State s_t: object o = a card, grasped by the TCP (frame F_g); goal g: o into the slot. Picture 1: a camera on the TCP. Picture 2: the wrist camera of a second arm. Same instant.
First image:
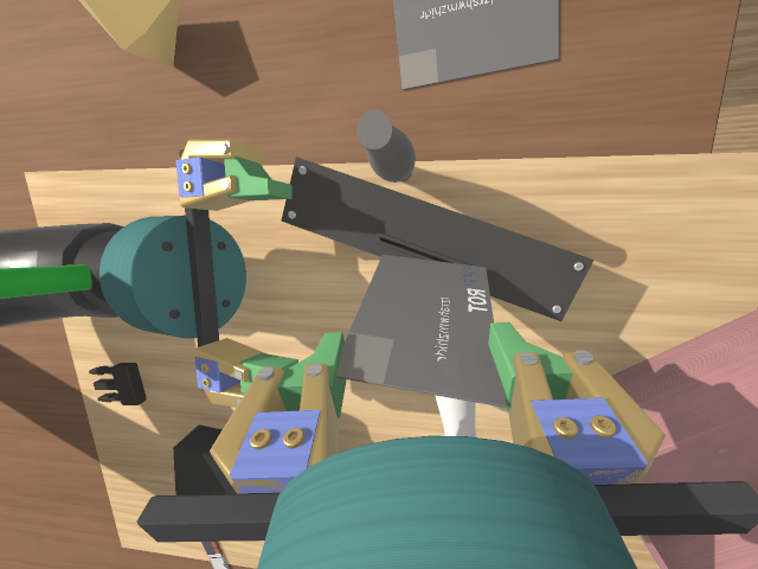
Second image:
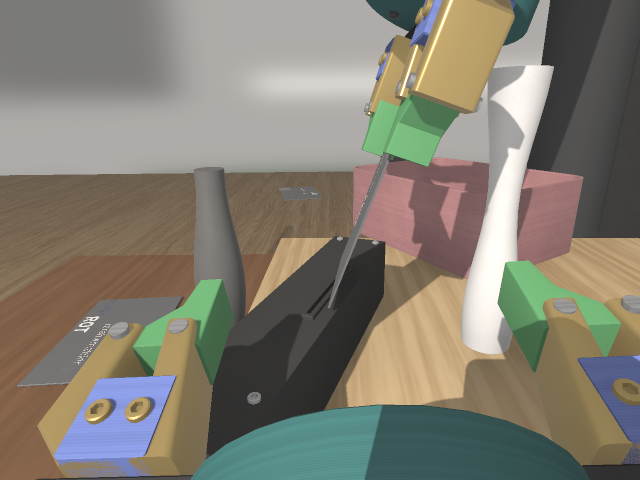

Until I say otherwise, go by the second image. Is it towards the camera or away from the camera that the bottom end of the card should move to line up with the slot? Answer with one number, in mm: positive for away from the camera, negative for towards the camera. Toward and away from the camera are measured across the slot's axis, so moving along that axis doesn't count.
-2.3

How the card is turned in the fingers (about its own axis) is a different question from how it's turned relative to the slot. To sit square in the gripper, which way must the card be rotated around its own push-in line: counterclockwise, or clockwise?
It must be rotated counterclockwise, by 8 degrees.

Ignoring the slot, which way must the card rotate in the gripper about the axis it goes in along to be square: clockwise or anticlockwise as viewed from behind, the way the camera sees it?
anticlockwise

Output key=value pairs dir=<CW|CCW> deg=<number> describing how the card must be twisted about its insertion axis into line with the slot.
dir=CW deg=13

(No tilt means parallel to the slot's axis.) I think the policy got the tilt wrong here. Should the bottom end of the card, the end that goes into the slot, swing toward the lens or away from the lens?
toward

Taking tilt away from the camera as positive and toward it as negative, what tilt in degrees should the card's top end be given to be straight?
+4°

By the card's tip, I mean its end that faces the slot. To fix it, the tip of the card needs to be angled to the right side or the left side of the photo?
It needs to be angled to the right side.

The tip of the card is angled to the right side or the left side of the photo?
It is angled to the left side.
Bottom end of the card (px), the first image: (432, 261)
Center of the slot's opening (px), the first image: (428, 255)
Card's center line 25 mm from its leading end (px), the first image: (429, 286)
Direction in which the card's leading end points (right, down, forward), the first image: [0.18, -0.55, 0.81]
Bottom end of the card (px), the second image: (335, 280)
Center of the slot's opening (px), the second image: (330, 286)
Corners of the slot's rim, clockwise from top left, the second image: (346, 265), (349, 265), (310, 313), (306, 312)
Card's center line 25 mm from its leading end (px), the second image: (354, 235)
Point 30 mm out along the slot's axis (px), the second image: (330, 226)
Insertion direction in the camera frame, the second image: [0.01, 0.95, 0.31]
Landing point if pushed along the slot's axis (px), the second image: (335, 284)
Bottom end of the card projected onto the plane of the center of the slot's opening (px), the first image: (432, 260)

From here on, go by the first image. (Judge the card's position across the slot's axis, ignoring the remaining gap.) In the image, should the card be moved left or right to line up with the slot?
Left

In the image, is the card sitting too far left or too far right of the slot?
Right
